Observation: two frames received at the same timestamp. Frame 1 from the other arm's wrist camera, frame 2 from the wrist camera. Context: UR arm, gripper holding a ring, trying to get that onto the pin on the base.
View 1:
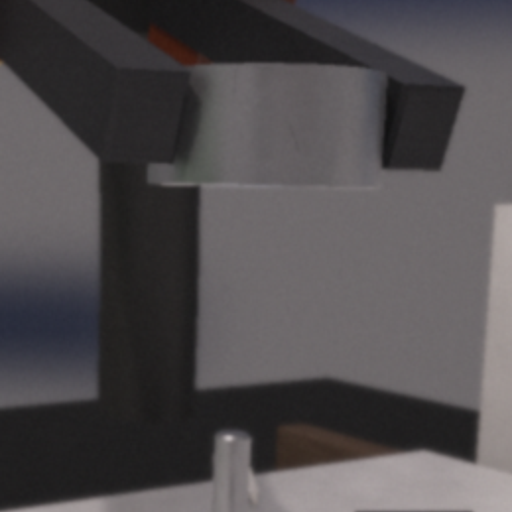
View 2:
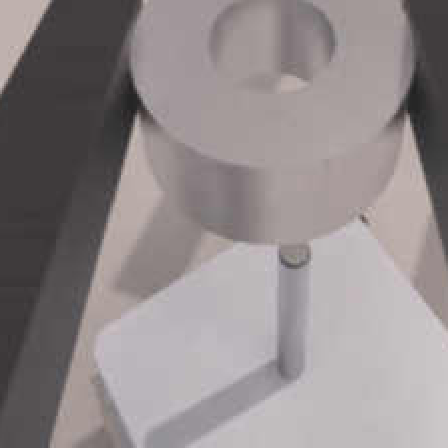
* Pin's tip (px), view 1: (233, 433)
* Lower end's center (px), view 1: (261, 186)
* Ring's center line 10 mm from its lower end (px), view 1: (264, 130)
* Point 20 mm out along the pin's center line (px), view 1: (237, 324)
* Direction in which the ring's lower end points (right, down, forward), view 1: [-0.02, 0.99, 0.13]
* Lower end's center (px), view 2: (272, 120)
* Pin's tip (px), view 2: (294, 251)
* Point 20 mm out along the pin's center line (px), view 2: (296, 195)
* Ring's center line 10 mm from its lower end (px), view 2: (272, 81)
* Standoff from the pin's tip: 44.8 mm
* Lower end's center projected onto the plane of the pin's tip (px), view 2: (272, 258)
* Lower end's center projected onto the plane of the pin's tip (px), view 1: (250, 430)
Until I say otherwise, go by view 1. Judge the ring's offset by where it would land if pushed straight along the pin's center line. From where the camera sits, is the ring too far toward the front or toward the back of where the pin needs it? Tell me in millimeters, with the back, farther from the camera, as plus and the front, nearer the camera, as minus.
+3.4 mm
